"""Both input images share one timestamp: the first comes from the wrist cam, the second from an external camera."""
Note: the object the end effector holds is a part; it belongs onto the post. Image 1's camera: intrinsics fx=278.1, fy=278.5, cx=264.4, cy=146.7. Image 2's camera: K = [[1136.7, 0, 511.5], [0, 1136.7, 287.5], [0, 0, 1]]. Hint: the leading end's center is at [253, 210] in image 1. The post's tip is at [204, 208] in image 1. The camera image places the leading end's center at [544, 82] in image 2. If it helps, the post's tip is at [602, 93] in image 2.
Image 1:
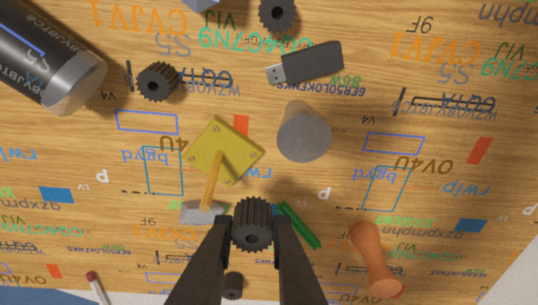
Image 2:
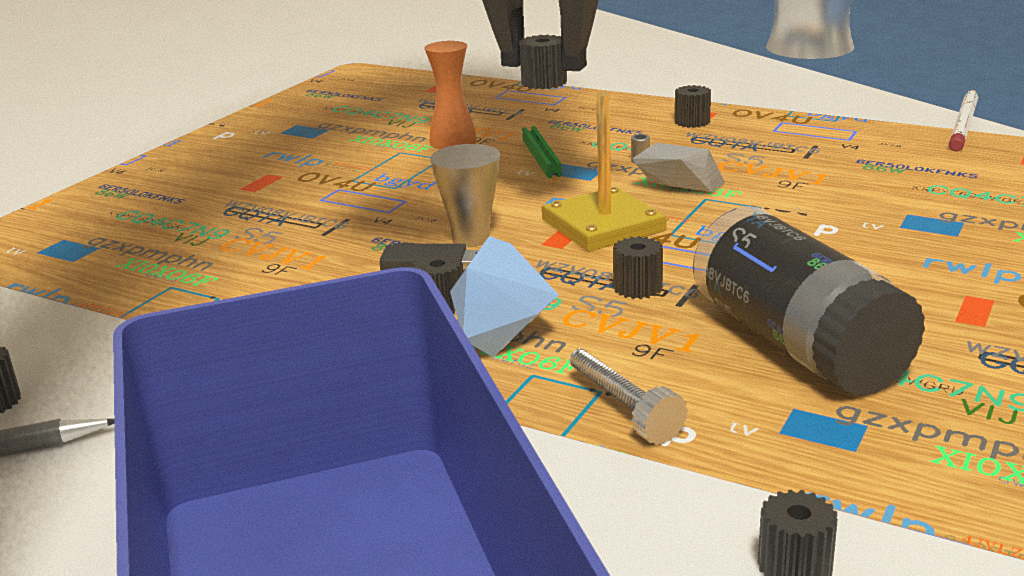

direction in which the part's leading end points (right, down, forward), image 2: [0.05, 0.89, 0.45]
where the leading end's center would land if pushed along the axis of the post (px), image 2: [544, 90]
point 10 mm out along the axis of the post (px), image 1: [201, 221]
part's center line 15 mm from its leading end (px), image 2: [542, 51]
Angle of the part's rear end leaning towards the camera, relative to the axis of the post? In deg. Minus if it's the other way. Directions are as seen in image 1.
0.0
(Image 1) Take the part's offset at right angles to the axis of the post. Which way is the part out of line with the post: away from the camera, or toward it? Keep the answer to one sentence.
It is out of line toward the camera.
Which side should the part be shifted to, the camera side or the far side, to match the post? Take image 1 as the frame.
The far side, 7 mm.
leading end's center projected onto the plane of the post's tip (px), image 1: [253, 205]
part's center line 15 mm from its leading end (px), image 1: [252, 231]
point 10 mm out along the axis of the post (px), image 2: [602, 72]
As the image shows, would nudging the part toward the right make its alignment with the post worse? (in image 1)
Yes
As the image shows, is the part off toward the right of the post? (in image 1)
Yes
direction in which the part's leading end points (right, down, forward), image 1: [0.00, -0.51, 0.86]
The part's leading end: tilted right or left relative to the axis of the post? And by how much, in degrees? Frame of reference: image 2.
0.0 degrees
